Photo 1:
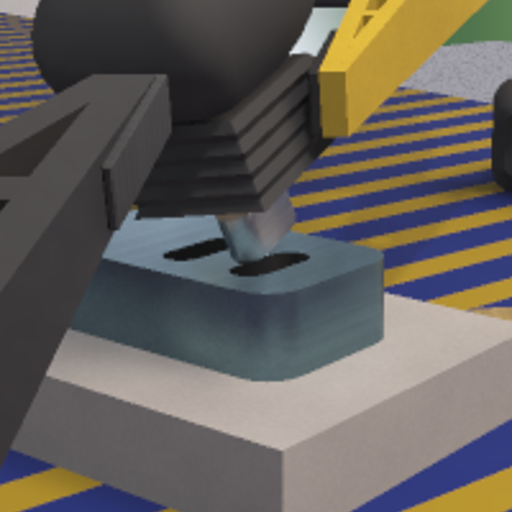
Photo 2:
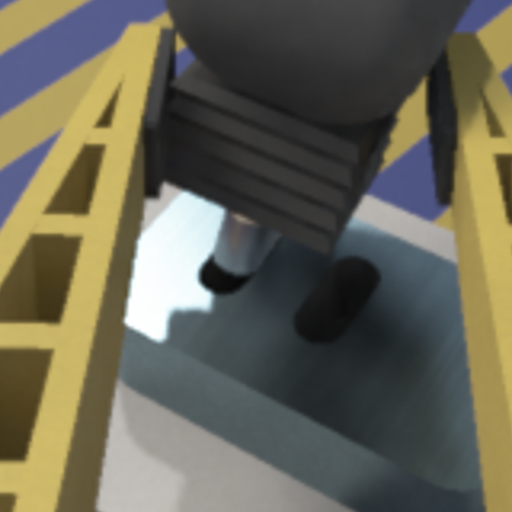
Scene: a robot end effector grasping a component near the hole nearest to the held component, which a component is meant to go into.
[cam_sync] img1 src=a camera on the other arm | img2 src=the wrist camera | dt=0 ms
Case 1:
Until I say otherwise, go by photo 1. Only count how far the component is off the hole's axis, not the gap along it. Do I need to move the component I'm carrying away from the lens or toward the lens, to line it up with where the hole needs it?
I need to move it toward the lens.
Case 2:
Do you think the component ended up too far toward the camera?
No
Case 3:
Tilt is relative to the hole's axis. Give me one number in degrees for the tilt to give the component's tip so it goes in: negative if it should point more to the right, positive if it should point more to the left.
+18°
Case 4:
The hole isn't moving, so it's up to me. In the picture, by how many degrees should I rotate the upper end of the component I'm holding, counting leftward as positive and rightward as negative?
-18°
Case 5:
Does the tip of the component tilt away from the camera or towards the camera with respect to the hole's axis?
Away
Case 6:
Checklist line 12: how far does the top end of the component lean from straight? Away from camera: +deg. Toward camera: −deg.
-10°
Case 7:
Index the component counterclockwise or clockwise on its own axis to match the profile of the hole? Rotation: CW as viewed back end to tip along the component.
Clockwise
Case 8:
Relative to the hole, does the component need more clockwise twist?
Yes.
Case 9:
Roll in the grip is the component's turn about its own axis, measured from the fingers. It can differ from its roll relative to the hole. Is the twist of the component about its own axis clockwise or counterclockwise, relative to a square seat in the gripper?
Clockwise
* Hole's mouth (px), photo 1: (270, 263)
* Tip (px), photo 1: (265, 239)
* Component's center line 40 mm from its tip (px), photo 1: (184, 21)
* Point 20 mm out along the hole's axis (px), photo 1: (268, 146)
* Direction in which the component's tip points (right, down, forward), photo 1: [0.26, 0.89, 0.37]
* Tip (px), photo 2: (247, 243)
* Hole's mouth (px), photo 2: (241, 252)
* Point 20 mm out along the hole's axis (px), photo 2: (237, 149)
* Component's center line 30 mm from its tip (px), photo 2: (305, 55)
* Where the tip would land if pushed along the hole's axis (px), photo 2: (248, 261)
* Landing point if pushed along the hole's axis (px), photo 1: (265, 261)
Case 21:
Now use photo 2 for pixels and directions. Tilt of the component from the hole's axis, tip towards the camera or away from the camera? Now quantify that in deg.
Towards, 13 deg
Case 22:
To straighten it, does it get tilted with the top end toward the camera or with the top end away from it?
Top toward
